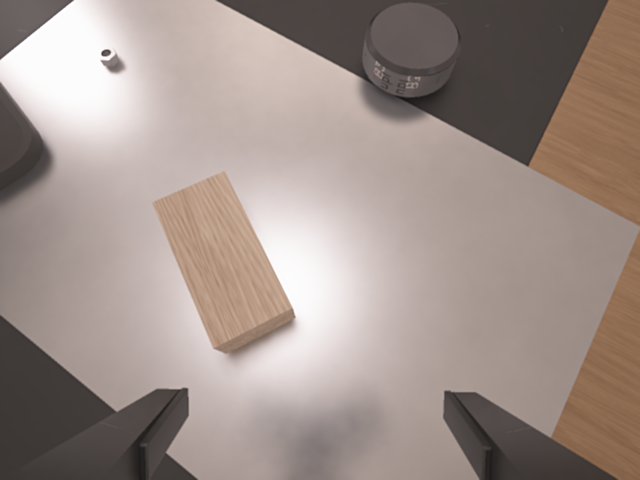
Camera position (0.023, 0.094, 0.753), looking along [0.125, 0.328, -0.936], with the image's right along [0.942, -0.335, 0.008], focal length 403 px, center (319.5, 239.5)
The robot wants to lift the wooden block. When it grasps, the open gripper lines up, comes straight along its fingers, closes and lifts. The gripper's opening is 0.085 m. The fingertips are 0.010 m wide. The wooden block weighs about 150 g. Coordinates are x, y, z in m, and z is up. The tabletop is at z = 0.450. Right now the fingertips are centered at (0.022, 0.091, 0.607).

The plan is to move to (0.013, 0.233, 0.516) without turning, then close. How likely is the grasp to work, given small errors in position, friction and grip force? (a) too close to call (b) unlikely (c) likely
b
